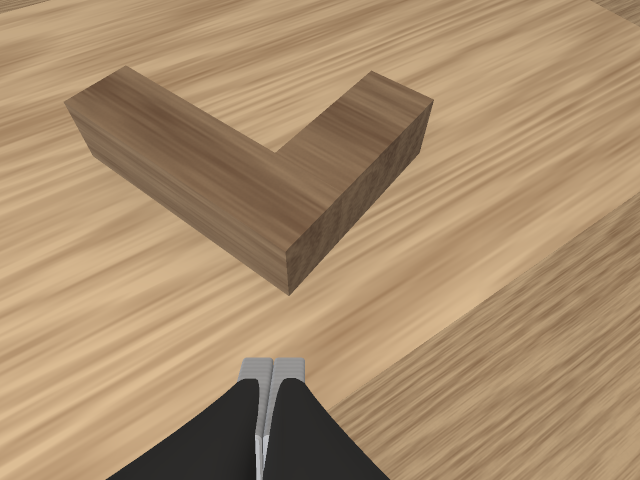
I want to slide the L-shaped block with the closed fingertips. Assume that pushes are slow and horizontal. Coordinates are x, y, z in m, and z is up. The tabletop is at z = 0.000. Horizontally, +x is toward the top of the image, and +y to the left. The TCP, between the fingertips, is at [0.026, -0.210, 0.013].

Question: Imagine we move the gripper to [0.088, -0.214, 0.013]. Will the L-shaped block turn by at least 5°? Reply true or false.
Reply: true

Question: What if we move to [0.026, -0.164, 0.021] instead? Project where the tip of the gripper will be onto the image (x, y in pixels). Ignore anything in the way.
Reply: [92, 368]
